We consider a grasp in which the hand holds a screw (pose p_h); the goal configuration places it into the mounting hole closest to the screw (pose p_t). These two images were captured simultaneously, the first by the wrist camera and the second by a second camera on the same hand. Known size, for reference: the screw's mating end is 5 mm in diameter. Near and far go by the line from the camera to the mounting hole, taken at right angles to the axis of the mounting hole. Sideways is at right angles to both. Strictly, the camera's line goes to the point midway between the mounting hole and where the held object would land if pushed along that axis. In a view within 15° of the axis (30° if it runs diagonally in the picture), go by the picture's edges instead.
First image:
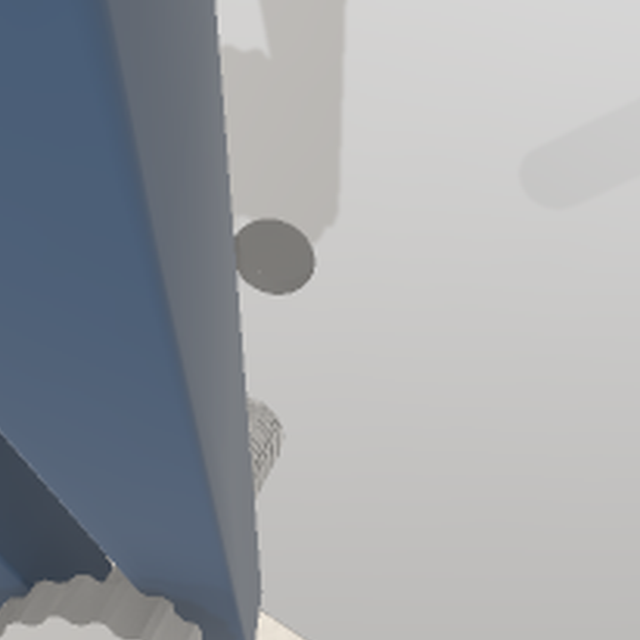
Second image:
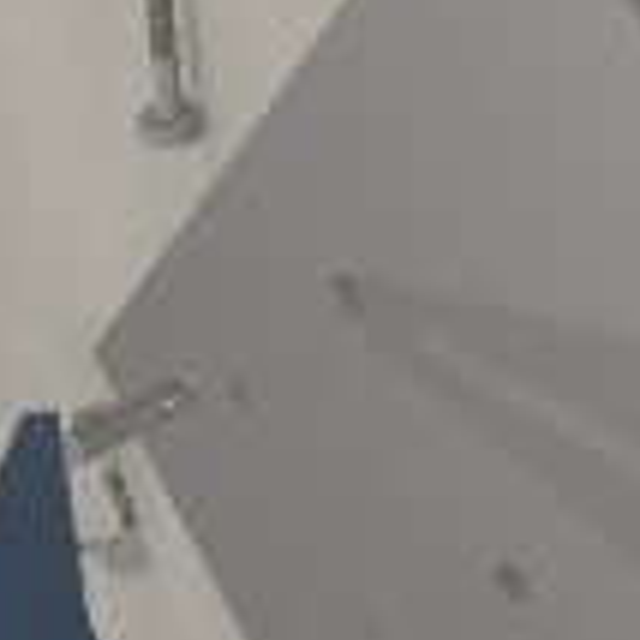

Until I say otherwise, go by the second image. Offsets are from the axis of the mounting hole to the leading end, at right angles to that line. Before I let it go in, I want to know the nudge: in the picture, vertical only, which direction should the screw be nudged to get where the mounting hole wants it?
Up
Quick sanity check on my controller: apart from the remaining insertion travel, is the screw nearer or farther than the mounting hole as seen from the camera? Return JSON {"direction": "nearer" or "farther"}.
{"direction": "farther"}
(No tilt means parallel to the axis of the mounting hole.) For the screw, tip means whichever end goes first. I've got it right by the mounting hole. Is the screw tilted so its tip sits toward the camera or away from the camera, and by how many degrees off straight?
Tip away from the camera, 4°
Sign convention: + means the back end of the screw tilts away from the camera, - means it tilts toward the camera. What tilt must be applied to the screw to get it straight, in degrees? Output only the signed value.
+4
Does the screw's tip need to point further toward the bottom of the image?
Yes
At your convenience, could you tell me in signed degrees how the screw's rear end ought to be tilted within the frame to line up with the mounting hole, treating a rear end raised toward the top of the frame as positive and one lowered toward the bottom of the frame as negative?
+2°
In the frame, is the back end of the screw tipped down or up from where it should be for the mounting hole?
down
